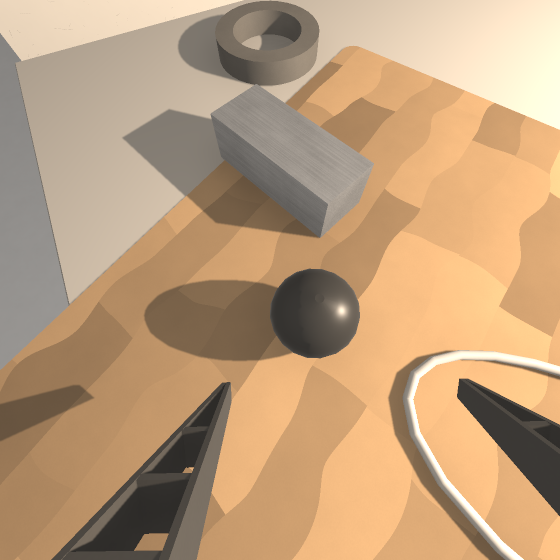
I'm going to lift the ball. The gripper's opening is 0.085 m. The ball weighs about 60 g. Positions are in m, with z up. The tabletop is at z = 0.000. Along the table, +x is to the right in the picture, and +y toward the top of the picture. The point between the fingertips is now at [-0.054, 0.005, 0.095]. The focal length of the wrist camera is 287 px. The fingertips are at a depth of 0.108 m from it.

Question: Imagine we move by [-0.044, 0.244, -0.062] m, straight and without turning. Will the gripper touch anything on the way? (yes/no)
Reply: yes

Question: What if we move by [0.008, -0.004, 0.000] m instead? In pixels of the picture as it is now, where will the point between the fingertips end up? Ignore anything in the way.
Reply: [366, 400]

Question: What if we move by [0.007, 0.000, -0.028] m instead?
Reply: [347, 391]

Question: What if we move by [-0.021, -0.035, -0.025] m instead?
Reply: [288, 482]

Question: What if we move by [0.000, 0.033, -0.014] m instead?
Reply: [333, 314]
